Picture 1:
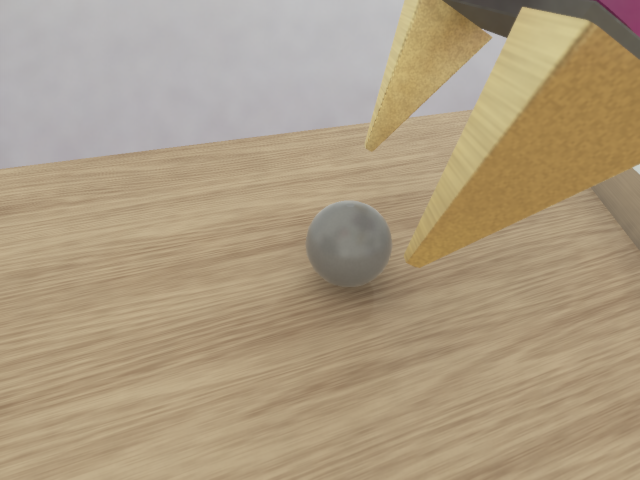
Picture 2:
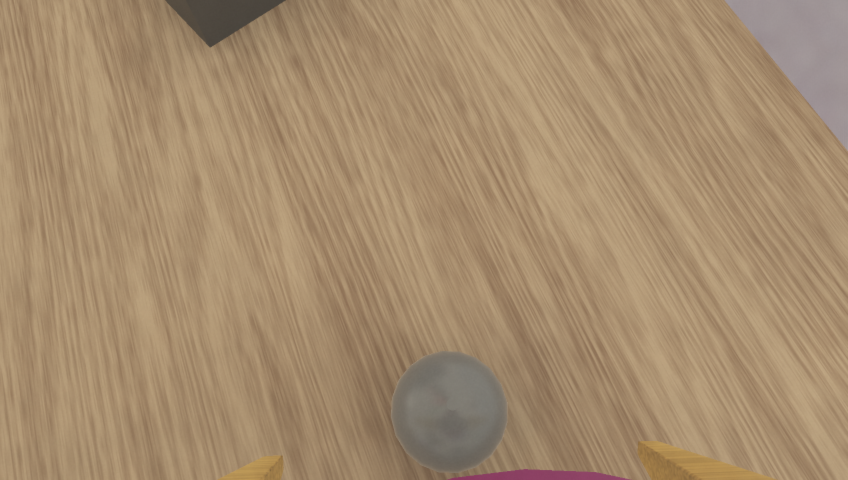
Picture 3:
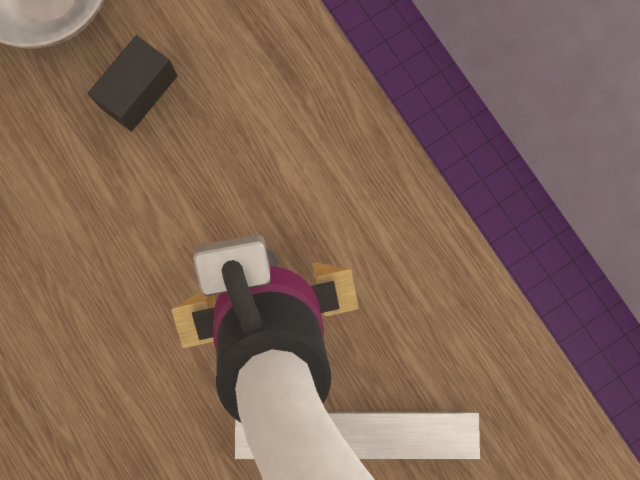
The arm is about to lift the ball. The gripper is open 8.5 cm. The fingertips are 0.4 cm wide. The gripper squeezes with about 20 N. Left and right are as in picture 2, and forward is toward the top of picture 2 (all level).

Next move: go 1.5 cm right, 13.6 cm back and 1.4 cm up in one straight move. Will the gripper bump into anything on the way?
No.
